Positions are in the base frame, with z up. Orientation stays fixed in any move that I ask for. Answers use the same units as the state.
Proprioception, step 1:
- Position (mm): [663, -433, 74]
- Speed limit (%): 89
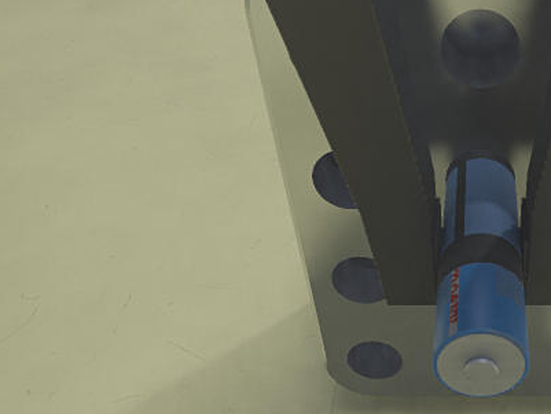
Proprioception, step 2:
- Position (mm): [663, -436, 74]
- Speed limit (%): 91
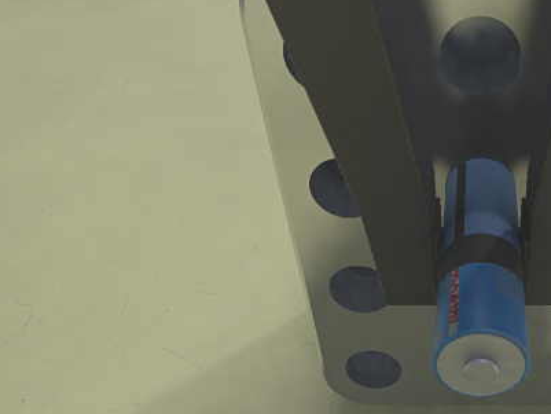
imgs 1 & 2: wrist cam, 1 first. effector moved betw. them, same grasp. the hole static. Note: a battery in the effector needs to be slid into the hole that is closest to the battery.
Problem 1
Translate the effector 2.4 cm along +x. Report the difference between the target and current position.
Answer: [24, 0, 0]
